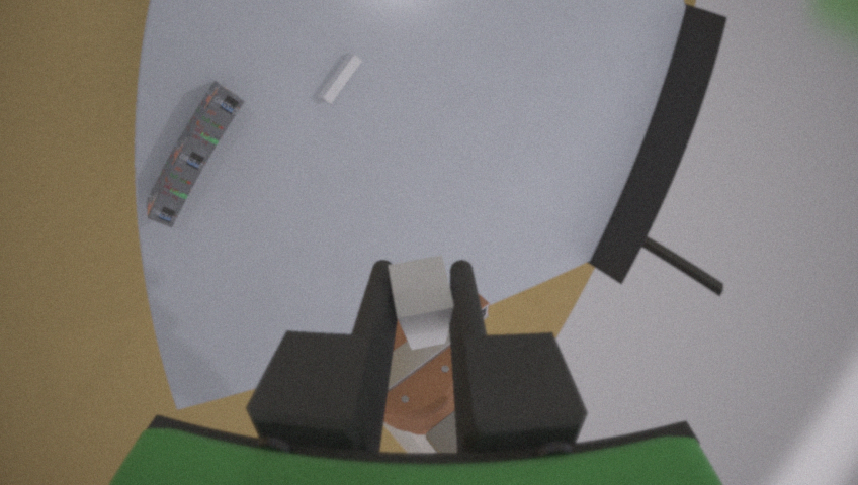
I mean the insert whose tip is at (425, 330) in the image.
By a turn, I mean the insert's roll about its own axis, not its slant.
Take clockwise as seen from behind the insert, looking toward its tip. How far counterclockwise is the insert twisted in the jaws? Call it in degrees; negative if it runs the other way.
+12

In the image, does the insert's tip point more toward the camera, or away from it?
Away

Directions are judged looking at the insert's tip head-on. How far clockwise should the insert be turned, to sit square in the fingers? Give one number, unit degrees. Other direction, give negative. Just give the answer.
-12

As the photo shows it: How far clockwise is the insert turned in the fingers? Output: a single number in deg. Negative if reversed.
-12

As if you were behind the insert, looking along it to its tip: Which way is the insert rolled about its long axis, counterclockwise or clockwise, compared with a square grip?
Counterclockwise
